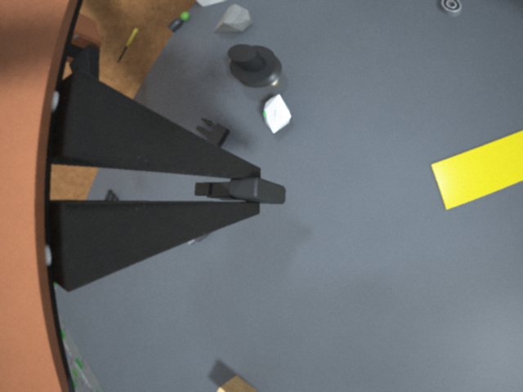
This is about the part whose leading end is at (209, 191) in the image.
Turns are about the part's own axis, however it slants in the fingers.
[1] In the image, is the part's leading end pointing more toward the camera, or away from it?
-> Away

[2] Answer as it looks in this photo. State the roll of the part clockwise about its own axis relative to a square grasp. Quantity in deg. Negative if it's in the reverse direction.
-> +6

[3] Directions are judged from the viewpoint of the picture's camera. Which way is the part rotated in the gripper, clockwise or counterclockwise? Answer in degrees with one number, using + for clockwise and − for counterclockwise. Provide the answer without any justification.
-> +6
